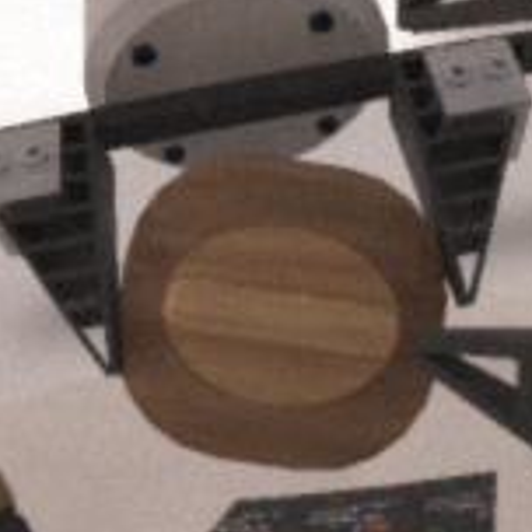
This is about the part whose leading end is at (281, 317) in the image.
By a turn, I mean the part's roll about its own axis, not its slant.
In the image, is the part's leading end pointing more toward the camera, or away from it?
toward

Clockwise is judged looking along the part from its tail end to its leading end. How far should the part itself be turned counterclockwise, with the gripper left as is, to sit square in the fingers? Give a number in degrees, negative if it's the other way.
-20

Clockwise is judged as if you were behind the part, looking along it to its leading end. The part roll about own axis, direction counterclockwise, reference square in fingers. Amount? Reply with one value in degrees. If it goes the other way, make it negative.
+20

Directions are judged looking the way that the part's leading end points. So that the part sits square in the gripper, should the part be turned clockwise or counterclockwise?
clockwise
